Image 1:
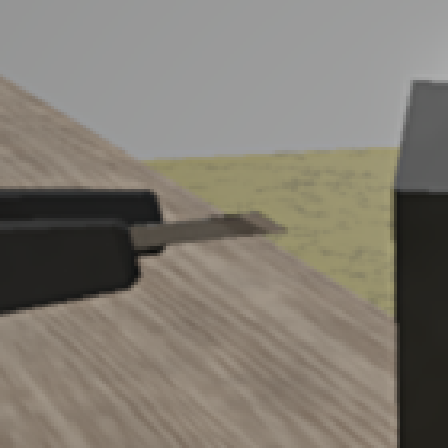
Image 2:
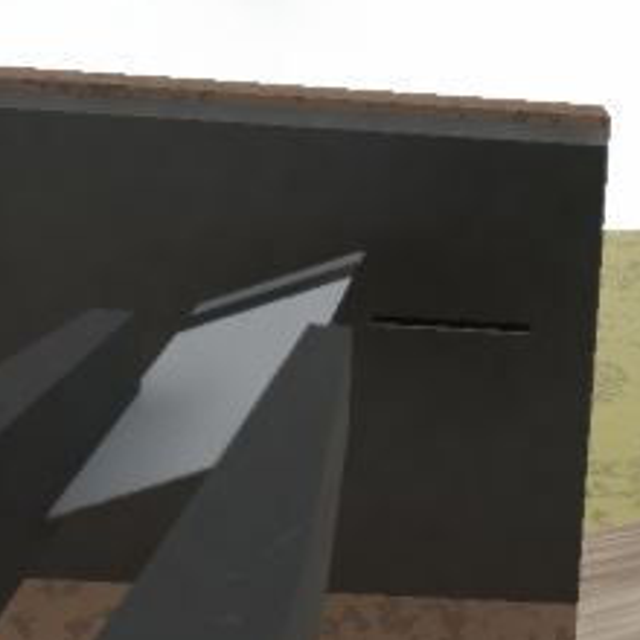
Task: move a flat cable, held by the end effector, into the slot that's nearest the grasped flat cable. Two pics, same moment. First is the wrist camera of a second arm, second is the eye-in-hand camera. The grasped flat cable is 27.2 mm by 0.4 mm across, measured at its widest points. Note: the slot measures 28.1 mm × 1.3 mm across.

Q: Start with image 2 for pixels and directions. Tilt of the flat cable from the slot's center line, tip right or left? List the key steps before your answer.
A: Tip at (281, 278)
50 mm back along its center line: (165, 457)
If it were straight, that would be at (185, 381)
The difference has a component of 23.3 px left
At about 9.13 px/mm, that's 23.3 / 9.13 = 2.6 mm
Its back end leans asin(2.6 / 50) = 3° that way, so its tip points right
Answer: Right
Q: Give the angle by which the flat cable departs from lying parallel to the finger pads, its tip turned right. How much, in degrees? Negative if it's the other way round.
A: 1
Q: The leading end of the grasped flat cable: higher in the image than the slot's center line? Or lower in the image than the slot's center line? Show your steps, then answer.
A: Tip at (281, 278), slot at (451, 324)
Gap along the axis ≈ 28.2 mm
Pushed straight in, it lands at (315, 242)
Its miss has a component of 83.4 px up in the image
Scale that way ≈ 5.6 px/mm
Offset = 83.4 / 5.6 = 14.9 mm
Answer: Higher
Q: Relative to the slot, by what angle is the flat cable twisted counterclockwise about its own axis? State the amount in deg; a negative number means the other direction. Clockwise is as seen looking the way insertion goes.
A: 23
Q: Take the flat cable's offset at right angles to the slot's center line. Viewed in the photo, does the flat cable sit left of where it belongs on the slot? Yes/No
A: Yes
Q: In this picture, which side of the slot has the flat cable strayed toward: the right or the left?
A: It has strayed toward the left.
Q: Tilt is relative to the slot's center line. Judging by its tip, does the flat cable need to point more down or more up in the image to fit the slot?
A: down
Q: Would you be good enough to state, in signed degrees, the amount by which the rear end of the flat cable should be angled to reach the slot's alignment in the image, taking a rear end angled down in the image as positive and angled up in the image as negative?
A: -10°
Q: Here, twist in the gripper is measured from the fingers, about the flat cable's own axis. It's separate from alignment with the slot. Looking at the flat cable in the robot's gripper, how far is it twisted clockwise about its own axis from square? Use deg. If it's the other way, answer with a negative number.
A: -23
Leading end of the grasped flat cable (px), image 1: (273, 221)
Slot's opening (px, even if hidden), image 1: (399, 317)
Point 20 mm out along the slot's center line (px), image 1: (303, 314)
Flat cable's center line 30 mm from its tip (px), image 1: (137, 238)
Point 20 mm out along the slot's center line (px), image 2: (442, 357)
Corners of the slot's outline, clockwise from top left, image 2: (372, 316), (530, 325), (529, 333), (371, 324)
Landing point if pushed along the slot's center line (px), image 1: (402, 227)
